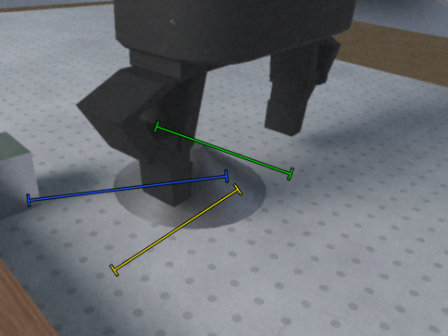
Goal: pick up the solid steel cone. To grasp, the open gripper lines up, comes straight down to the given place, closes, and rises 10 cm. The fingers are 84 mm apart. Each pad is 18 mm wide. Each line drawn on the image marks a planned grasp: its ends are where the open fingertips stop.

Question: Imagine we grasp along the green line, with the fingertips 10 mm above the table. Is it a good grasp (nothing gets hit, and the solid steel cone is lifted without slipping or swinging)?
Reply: No
